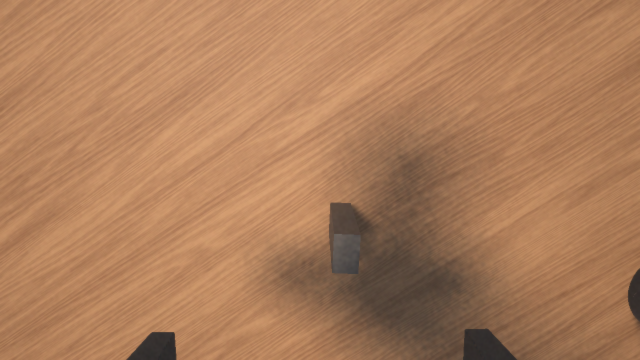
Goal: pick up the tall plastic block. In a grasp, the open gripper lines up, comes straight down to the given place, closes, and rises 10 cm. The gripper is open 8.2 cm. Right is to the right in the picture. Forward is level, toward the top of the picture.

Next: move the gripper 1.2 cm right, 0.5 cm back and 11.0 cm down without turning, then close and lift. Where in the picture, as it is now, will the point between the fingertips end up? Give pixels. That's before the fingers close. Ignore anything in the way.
(341, 246)

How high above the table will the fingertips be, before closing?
6.3 cm

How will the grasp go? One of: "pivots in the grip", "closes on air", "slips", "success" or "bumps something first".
success

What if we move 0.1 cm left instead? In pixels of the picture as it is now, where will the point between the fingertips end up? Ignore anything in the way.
(317, 355)

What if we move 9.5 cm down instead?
(319, 246)

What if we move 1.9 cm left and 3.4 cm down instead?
(266, 301)

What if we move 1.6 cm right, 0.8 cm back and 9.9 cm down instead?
(351, 259)
